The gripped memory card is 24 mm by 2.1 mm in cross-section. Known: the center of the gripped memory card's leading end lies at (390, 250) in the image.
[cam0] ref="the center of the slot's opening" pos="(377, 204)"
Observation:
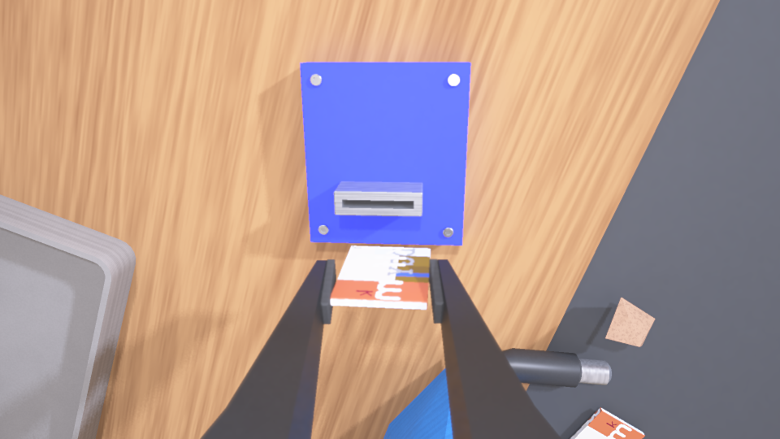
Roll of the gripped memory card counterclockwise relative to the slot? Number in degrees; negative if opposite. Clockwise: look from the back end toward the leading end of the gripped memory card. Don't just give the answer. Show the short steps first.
Across its leading end, its midline runs from (351, 248) to (430, 251)
Matched to the slot, that would run from (351, 248) to (430, 251)
So it's rolled about 0°
=> 0
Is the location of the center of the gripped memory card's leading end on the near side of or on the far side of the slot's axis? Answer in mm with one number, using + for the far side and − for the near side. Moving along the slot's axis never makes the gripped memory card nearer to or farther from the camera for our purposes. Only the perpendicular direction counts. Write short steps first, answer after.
Leading end at (390, 250), slot at (377, 204)
Gap along the axis ≈ 23.0 mm
Pushed straight in, it lands at (395, 224)
Its miss has a component of 15.7 px to the far side
Scale that way ≈ 2.74 px/mm
Offset = 15.7 / 2.74 = 5.7 mm
=> +5.7
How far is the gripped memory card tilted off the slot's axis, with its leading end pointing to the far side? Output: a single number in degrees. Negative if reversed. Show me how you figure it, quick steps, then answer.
Leading end at (390, 250)
30 mm back along its center line: (379, 300)
If it were straight, that would be at (382, 296)
The difference has a component of 3.9 px to the far side
At about 3.59 px/mm, that's 3.9 / 3.59 = 1.1 mm
Its back end leans asin(1.1 / 30) = 2° that way, so its leading end points to the near side
=> -2
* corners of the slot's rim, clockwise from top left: (341, 199), (414, 200), (413, 209), (342, 207)
